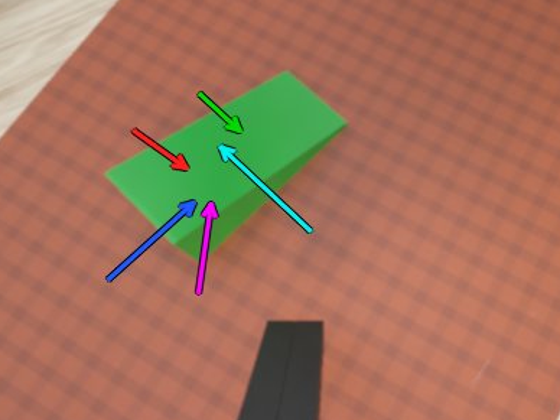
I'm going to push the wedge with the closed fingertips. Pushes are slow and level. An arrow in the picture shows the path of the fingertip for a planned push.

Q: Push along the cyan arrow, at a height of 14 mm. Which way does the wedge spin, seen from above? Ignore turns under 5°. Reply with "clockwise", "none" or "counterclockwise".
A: counterclockwise
